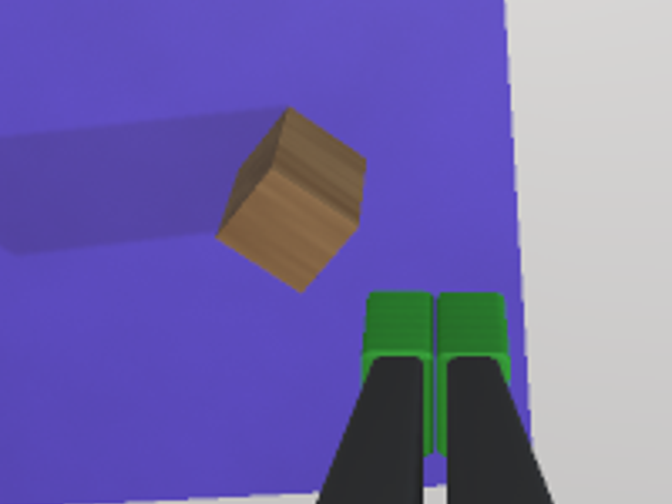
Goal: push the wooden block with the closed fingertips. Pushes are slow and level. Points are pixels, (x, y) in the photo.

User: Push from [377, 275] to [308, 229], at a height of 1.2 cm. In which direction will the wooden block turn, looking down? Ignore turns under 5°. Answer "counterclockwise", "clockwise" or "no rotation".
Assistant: clockwise
